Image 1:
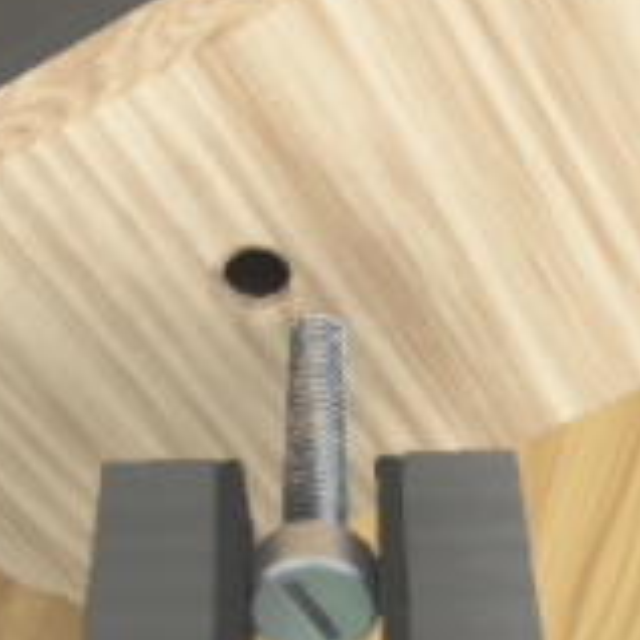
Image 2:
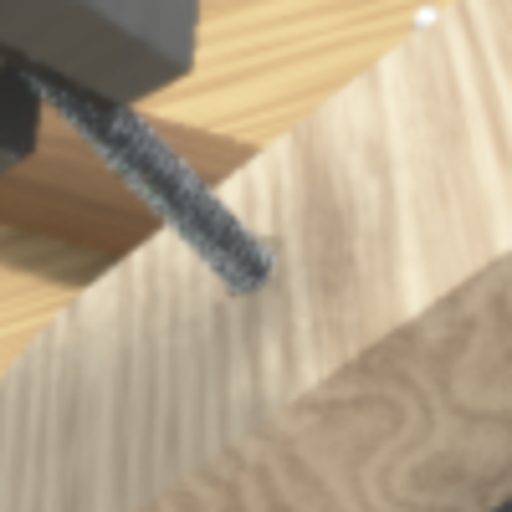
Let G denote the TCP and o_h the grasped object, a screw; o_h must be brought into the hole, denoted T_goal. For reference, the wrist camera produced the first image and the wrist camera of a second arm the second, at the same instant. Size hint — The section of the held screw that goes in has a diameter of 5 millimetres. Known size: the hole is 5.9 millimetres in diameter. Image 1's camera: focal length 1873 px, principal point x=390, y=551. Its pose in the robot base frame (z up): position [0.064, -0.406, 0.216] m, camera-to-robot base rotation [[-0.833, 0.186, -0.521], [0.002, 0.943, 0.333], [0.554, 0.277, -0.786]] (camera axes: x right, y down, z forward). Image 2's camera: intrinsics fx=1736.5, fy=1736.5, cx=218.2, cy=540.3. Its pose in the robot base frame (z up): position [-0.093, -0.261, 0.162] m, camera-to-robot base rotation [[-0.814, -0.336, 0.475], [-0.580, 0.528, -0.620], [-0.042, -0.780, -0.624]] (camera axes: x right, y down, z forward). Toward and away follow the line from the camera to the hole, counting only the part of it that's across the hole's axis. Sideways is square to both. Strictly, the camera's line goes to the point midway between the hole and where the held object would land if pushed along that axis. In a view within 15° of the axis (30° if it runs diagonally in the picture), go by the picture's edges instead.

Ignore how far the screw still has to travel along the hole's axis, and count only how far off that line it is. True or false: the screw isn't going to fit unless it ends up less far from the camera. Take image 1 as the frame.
True

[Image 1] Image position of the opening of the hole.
x=256, y=285

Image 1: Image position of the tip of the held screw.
x=317, y=335

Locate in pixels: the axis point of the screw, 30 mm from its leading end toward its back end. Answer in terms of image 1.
x=313, y=572

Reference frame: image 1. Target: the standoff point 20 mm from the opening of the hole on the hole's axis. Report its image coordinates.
x=248, y=431

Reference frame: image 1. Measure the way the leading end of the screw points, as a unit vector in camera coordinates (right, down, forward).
[-0.02, -0.65, 0.76]

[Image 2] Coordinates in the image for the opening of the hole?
x=244, y=267

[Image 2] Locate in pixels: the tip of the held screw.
x=257, y=277

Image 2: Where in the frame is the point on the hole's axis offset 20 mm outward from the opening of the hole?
x=96, y=113

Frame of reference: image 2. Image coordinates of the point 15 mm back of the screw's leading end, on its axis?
x=142, y=159

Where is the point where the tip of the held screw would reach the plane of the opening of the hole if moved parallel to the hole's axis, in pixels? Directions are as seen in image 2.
x=266, y=287

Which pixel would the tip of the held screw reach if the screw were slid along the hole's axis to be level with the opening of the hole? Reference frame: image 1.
x=317, y=326
